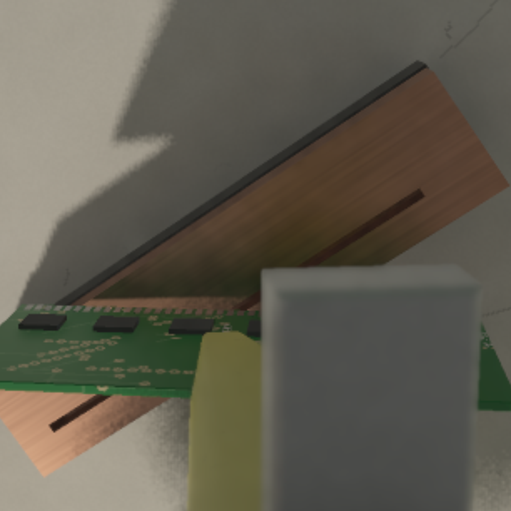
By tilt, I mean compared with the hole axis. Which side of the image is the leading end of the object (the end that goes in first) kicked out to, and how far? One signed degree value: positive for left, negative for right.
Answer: -2°

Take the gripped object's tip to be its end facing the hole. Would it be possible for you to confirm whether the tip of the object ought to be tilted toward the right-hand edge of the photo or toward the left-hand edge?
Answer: It ought to be tilted toward the left-hand edge.

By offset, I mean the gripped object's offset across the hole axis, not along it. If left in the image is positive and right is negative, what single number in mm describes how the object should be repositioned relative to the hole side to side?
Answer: +2.6 mm

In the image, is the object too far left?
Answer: No

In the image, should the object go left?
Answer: Yes

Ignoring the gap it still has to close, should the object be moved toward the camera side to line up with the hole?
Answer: No

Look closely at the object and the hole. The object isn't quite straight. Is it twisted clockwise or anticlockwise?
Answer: clockwise

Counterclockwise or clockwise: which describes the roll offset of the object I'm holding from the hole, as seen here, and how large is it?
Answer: Clockwise, 34°.
